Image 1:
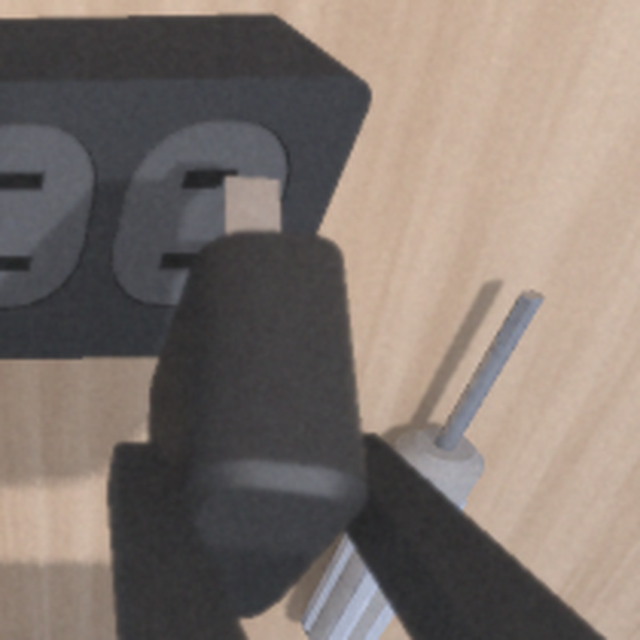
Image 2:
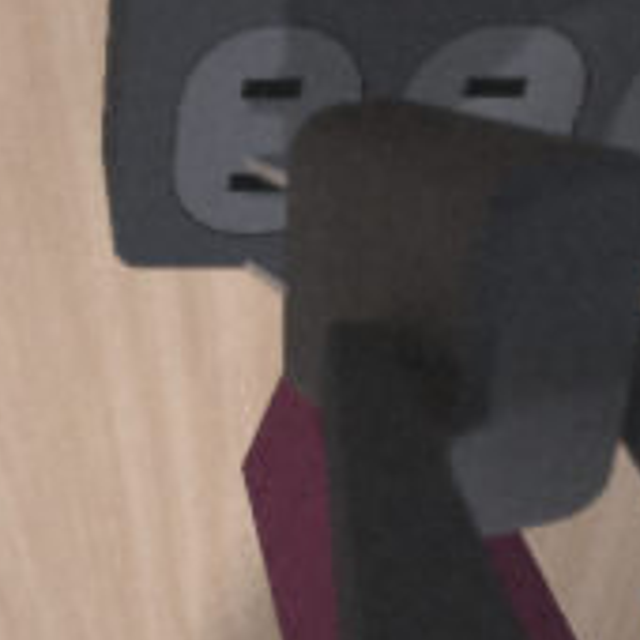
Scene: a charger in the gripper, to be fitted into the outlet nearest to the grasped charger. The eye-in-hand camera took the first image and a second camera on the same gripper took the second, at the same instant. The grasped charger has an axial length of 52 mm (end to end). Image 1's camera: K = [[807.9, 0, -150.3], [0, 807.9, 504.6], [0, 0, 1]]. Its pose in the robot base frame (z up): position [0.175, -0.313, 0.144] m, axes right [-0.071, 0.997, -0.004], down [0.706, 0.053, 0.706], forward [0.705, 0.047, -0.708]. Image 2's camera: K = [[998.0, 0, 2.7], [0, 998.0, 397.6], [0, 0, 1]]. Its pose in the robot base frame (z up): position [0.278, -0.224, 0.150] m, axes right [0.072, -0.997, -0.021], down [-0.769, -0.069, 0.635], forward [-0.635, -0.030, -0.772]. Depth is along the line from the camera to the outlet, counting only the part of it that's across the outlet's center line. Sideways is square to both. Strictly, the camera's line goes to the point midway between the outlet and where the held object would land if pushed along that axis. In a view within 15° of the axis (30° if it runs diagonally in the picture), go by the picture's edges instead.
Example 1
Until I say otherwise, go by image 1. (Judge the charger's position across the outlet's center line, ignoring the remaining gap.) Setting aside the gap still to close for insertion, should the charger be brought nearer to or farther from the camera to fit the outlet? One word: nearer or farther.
farther

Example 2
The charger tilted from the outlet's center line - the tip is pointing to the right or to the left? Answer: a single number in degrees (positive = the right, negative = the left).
20

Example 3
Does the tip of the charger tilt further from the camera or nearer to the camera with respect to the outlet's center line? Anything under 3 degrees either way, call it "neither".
neither

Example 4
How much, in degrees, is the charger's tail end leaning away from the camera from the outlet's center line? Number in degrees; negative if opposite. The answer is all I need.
2
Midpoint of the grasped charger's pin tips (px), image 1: (234, 221)
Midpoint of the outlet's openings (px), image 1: (196, 221)
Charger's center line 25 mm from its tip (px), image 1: (235, 364)
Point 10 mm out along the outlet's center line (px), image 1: (218, 254)
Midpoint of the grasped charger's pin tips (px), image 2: (269, 211)
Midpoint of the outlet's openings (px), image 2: (264, 136)
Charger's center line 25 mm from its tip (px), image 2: (378, 267)
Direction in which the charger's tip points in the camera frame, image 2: [-0.20, -0.40, 0.90]
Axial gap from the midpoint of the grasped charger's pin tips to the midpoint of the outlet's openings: 10 mm
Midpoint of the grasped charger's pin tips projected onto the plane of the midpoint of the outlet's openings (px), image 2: (254, 172)
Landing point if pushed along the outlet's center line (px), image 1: (210, 188)
